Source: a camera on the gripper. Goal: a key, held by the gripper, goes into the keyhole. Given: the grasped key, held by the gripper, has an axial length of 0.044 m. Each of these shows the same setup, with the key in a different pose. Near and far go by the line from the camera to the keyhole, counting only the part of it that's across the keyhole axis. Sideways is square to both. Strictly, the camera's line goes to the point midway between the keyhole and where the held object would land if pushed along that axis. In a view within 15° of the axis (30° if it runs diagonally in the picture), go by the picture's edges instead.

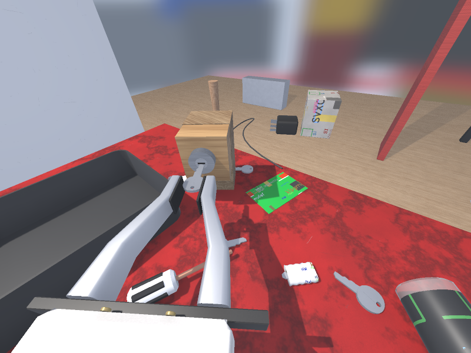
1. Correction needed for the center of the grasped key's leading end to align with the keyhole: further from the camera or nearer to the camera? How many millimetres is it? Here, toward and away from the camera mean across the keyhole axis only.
0 mm

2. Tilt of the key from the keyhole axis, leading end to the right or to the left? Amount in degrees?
0.0°

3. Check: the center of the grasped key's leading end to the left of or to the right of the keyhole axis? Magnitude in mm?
0 mm
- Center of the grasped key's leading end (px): (200, 164)
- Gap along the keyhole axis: 3 mm

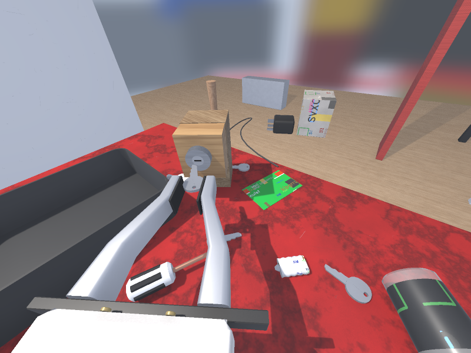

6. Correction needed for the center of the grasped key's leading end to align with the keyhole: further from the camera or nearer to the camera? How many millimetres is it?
0 mm

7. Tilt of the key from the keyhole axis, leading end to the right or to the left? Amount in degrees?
13.7° left

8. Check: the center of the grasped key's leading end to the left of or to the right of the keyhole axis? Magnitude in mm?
3 mm left
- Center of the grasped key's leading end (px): (193, 165)
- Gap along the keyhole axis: 12 mm

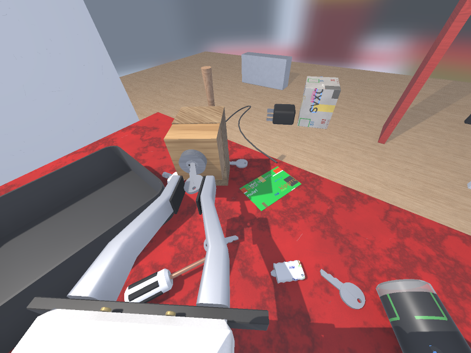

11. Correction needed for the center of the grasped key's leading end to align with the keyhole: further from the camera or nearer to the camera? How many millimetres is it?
3 mm further

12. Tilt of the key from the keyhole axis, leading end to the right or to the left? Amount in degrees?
15.7° left

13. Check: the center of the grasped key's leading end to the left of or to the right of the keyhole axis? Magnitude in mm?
1 mm left
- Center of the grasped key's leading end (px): (191, 163)
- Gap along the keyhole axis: 1 mm

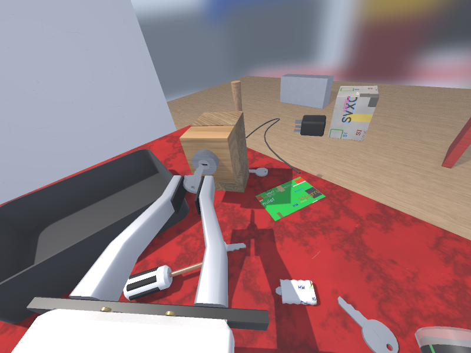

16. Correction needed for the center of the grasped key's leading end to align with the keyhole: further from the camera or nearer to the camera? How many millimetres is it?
1 mm further

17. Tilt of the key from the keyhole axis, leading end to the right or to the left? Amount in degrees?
8.5° left

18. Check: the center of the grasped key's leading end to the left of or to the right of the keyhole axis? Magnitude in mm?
3 mm left
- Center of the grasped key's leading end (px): (200, 164)
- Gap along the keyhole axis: 3 mm

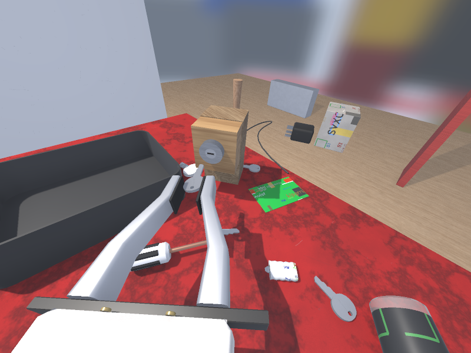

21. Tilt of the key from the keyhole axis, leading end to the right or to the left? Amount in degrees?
8.3° left

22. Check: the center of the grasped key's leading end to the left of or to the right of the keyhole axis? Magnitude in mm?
3 mm left
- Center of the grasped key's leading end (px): (200, 164)
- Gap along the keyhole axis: 26 mm

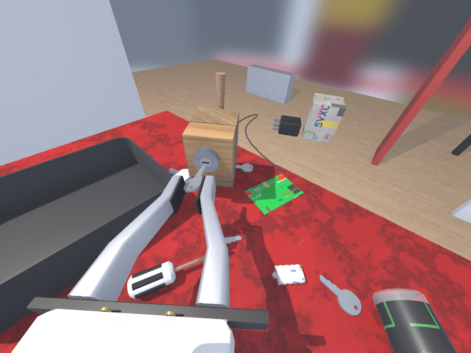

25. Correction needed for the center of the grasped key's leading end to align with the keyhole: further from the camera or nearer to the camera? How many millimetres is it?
2 mm further

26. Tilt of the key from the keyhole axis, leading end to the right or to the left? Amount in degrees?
5.1° right

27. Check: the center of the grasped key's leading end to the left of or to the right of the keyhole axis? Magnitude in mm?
1 mm left
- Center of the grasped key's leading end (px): (203, 165)
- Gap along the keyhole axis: 8 mm

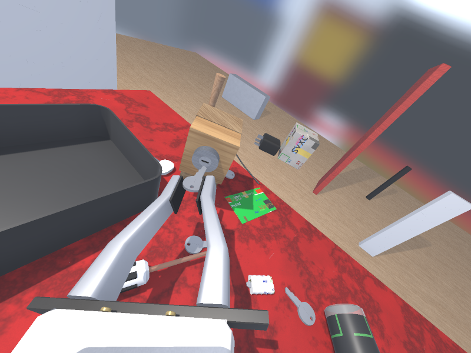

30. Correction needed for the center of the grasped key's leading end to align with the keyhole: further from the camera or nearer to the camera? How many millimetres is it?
5 mm nearer

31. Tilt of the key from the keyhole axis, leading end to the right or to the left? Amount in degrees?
7.1° right
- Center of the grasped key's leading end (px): (203, 166)
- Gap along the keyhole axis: 3 mm

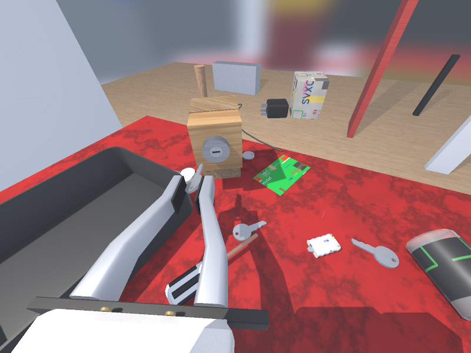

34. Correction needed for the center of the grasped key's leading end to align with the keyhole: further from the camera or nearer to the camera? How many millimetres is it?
15 mm nearer

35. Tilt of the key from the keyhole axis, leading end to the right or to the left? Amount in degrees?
9.5° right

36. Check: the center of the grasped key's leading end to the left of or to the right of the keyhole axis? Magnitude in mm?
17 mm left
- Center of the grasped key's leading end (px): (201, 164)
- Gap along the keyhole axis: 5 mm
